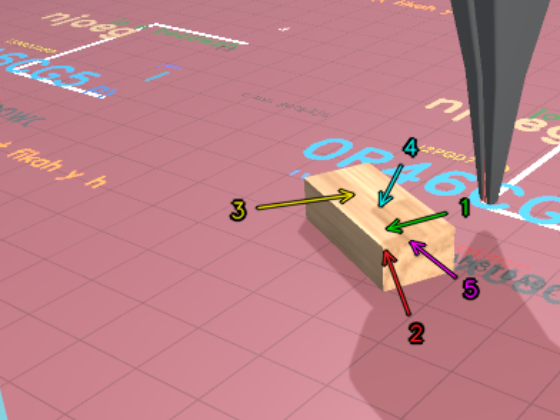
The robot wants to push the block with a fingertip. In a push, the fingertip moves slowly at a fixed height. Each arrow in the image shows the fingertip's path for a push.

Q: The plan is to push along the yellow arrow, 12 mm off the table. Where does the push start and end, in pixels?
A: From [257, 207] to [352, 194]

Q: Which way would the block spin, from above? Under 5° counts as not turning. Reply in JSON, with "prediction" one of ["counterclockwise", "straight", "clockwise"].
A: {"prediction": "clockwise"}
